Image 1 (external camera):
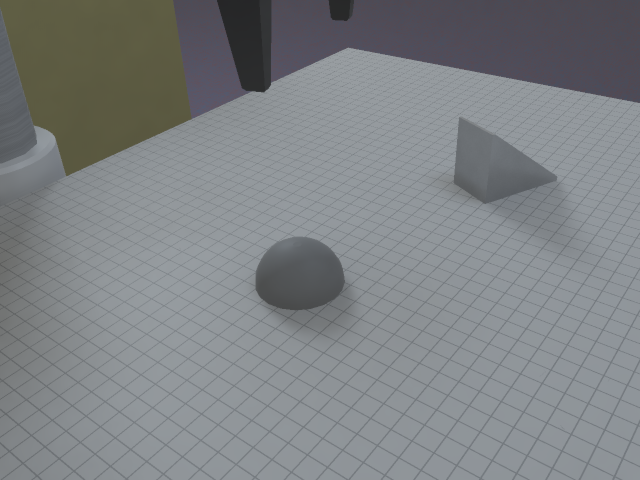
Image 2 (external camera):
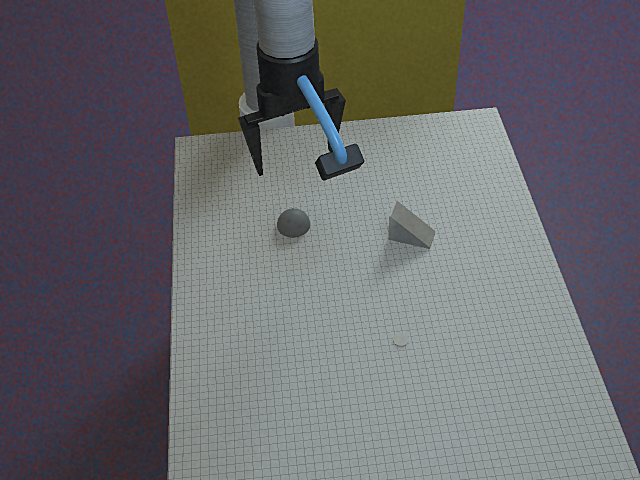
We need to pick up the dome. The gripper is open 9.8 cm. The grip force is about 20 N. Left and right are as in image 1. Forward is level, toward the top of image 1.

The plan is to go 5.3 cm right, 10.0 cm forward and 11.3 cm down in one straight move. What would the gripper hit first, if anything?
Nothing
